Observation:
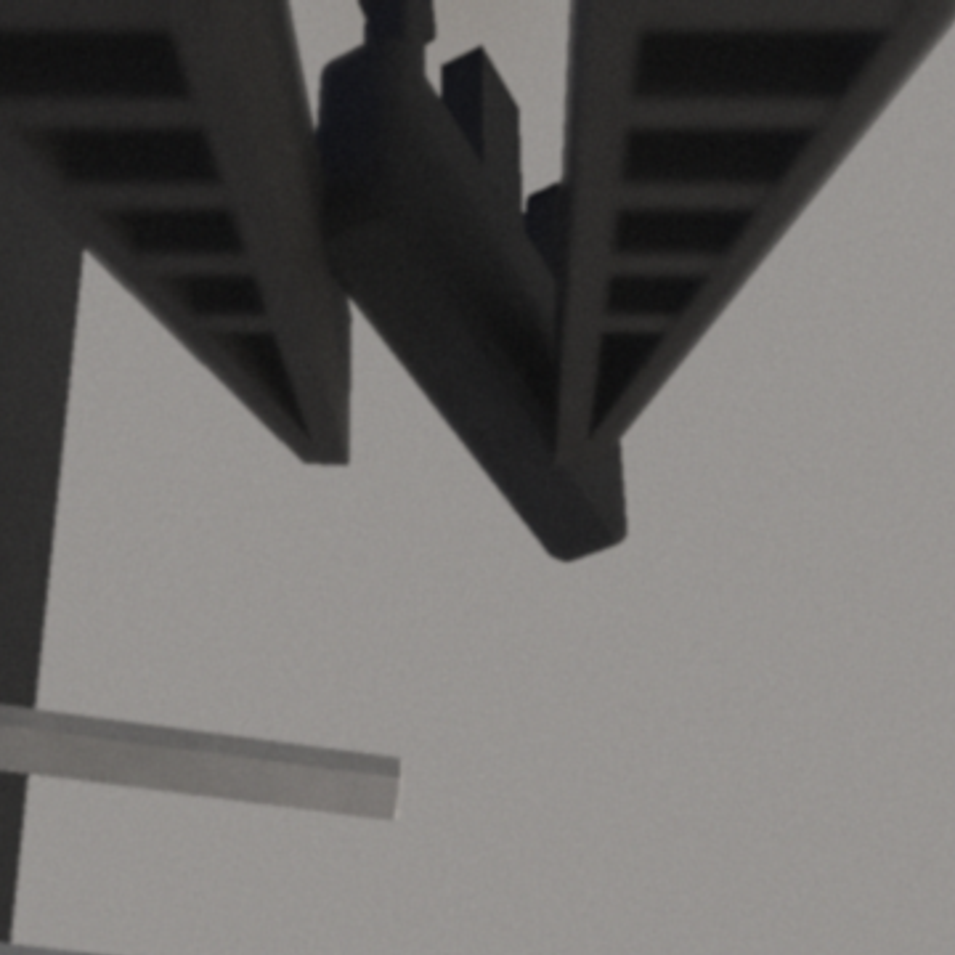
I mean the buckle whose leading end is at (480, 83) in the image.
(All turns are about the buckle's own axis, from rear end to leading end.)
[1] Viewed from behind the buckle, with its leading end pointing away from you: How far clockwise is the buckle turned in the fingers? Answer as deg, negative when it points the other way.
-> -28

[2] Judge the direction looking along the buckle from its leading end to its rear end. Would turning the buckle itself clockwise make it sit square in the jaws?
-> No

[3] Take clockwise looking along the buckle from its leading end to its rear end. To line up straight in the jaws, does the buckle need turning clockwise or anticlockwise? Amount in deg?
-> 28° anticlockwise
